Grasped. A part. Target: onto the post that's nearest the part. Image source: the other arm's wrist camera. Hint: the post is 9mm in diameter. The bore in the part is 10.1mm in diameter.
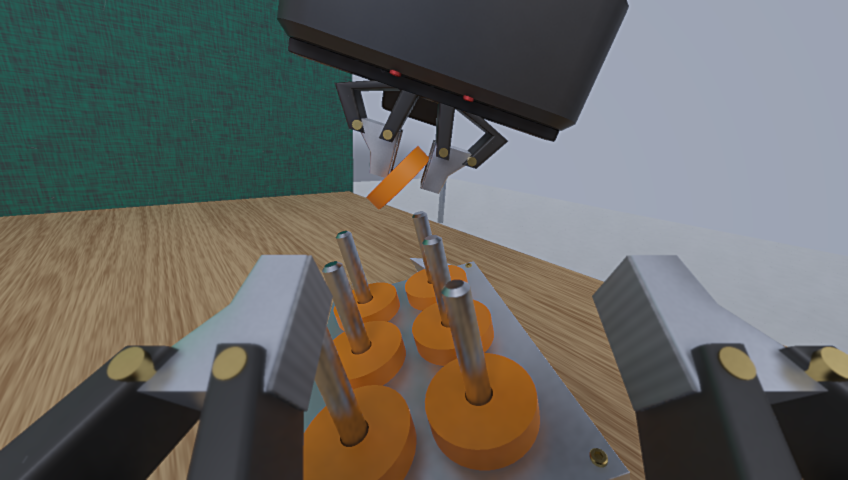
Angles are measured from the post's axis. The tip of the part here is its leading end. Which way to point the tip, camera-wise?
Away from the camera.
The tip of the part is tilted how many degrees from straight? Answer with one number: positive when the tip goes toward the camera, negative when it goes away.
+5°
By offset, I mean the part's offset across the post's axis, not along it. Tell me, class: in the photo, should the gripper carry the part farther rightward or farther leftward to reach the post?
It should carry it farther rightward.
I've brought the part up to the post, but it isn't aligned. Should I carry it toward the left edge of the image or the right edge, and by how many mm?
The right edge, 4.1 mm
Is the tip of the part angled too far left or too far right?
Too far right
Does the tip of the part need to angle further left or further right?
Further left
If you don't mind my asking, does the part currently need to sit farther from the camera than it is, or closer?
farther
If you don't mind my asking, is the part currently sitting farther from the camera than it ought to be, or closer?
closer
